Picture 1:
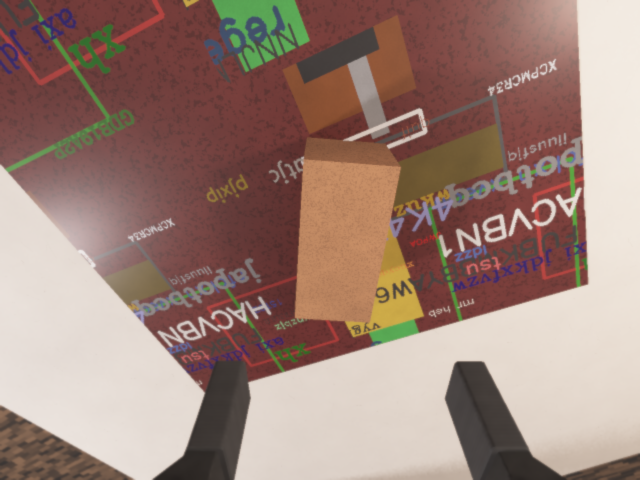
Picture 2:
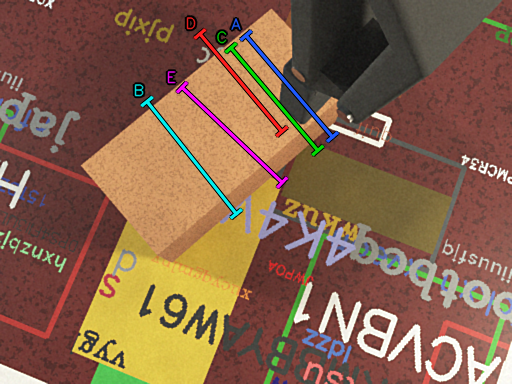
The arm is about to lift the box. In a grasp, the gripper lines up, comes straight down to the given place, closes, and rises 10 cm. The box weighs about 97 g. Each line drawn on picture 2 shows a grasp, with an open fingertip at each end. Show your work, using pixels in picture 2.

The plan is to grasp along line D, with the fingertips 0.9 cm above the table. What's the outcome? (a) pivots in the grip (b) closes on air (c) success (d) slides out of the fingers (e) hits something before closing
Open fingertips: (199, 33) and (281, 131)
Way in: a finger hits the box at (284, 134).
Answer: e
